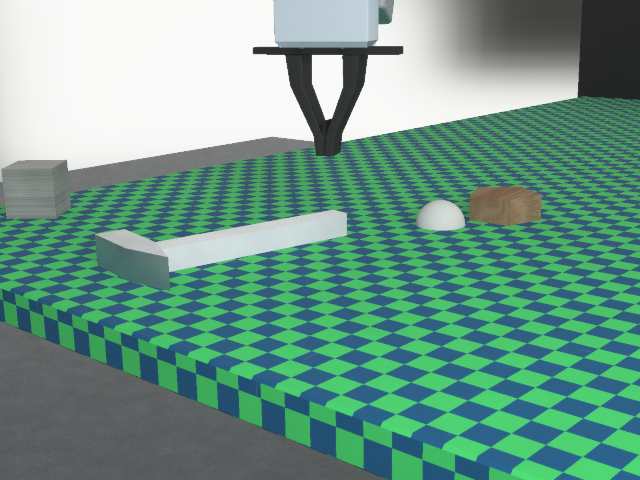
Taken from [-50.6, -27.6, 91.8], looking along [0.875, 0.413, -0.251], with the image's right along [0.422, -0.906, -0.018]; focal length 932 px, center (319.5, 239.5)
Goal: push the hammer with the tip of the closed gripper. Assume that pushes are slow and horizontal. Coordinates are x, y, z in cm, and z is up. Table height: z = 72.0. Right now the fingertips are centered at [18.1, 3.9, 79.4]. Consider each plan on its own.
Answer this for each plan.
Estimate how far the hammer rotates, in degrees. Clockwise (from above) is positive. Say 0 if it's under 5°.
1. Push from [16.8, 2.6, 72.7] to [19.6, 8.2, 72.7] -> -18
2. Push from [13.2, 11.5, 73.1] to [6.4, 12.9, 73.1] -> 28
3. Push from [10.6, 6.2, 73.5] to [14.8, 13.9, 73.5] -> -42
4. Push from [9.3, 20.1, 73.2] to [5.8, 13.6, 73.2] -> 0
